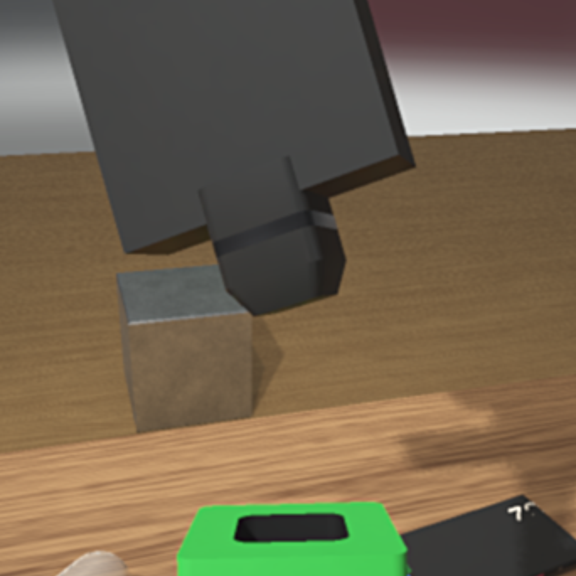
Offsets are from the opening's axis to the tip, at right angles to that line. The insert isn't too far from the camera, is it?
No, it isn't.
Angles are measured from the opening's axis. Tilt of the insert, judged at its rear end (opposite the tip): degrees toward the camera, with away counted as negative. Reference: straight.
-2°
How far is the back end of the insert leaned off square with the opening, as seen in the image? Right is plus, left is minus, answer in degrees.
-15°
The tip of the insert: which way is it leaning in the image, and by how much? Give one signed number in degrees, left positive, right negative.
-15°
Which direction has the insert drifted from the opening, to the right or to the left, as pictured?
It has drifted to the right.
